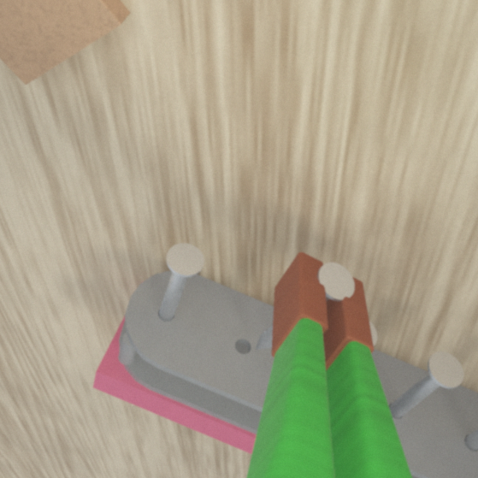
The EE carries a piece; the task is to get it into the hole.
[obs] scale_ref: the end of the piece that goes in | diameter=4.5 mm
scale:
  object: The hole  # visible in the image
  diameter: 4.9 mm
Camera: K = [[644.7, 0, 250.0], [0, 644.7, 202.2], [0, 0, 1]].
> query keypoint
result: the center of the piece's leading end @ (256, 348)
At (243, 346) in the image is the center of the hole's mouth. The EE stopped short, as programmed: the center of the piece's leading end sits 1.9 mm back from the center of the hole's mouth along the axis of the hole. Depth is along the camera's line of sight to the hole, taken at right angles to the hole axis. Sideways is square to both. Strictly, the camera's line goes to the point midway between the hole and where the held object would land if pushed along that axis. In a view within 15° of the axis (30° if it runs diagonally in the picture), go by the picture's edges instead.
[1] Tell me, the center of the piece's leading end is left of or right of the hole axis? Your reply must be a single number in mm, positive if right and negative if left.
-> +4
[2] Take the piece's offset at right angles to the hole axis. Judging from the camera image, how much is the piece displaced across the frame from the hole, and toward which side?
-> 4 mm toward the right
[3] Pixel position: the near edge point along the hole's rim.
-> (239, 352)
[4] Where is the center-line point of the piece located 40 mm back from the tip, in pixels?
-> (322, 292)
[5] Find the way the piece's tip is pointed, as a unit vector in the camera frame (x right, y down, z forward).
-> [-0.41, 0.52, 0.75]
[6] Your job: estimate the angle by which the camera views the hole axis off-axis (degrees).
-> 29 degrees
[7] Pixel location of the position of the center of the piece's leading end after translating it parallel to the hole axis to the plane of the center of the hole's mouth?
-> (254, 351)
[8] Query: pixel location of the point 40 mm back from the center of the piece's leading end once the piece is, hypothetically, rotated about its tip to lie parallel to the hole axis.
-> (299, 280)
